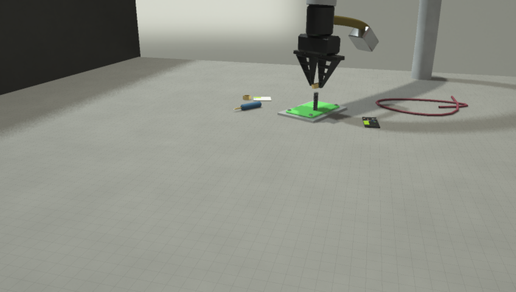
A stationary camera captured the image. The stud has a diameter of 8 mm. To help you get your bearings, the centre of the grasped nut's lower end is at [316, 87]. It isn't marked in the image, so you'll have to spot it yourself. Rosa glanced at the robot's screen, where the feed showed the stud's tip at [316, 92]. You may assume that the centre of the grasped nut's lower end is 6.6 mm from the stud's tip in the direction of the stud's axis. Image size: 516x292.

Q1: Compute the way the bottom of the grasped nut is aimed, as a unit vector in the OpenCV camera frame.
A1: [0.25, 0.93, 0.28]

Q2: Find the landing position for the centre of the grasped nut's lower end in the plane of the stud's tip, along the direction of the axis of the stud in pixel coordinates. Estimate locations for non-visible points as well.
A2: [316, 91]

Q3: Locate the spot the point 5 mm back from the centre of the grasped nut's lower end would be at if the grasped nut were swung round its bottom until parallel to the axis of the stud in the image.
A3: [317, 84]
